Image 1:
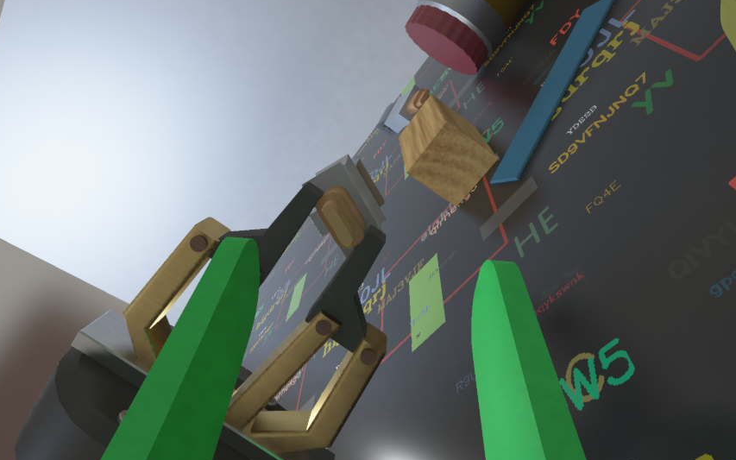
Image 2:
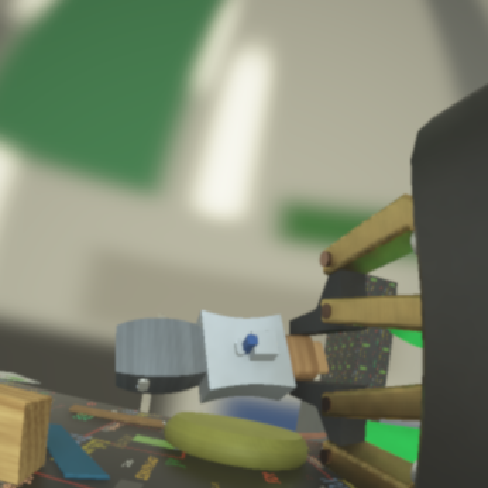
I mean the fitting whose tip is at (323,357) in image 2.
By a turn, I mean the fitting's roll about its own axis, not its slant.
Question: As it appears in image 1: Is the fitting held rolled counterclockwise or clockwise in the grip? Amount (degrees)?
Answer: 25° clockwise

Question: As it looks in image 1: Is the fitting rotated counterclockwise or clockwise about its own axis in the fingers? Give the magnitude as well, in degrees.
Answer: 25° clockwise
